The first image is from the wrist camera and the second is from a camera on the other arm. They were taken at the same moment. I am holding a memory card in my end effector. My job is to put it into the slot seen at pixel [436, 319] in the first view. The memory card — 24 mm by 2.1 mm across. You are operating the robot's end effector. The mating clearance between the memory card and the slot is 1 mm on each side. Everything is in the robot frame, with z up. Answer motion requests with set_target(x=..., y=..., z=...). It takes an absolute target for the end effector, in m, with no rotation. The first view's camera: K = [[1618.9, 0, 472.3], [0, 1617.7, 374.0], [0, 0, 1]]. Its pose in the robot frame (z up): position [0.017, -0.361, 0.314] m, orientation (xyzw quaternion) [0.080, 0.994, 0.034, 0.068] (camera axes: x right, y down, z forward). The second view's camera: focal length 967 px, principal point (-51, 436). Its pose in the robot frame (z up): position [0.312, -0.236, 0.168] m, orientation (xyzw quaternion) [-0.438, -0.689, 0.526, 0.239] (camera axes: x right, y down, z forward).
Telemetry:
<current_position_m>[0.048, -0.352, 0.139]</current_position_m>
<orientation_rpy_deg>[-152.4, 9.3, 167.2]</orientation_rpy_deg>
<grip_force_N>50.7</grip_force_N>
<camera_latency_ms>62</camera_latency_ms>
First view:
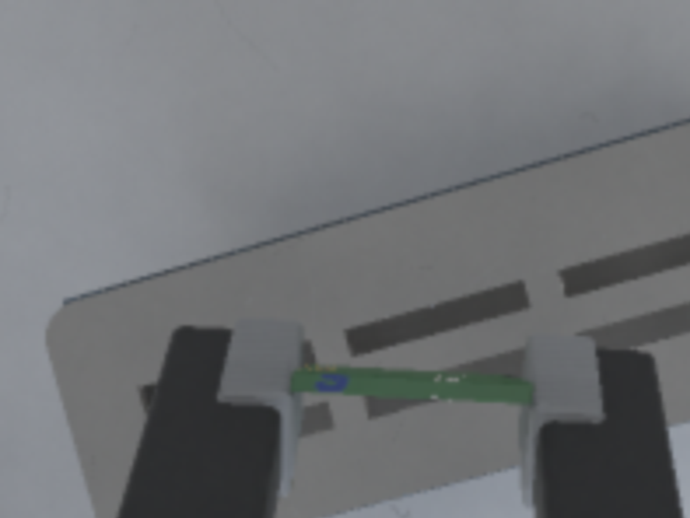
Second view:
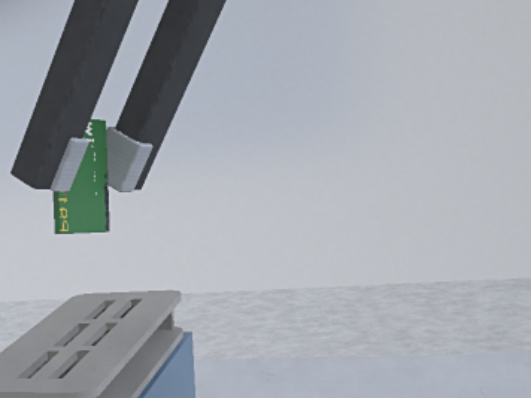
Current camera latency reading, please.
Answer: 62 ms
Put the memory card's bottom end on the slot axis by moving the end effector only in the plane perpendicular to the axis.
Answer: set_target(x=0.049, y=-0.358, z=0.139)
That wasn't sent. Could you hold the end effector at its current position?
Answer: set_target(x=0.048, y=-0.352, z=0.139)
